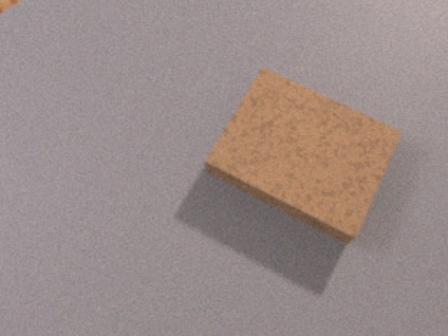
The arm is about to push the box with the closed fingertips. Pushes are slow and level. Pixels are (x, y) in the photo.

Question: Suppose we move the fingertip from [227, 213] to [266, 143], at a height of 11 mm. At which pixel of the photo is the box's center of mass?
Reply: [302, 152]

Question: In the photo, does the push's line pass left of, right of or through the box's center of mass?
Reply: Left of it

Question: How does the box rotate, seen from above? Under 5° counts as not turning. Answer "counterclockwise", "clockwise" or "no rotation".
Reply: clockwise
